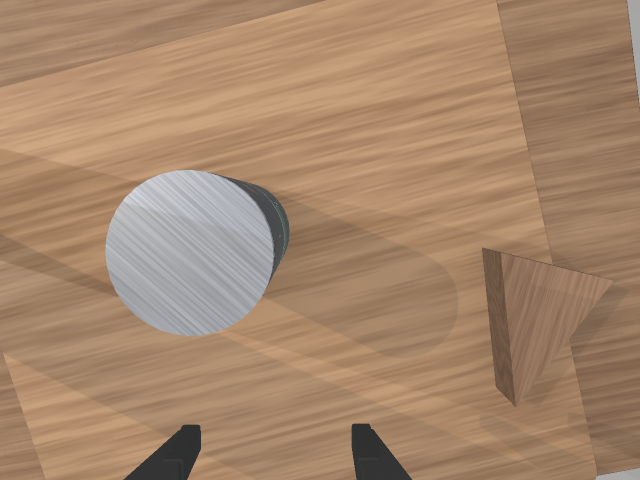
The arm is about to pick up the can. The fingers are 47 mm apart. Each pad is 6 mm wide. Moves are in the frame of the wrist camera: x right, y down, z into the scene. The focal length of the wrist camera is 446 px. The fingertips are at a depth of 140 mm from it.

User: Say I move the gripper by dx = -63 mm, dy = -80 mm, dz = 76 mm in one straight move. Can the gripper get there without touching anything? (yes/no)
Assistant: no
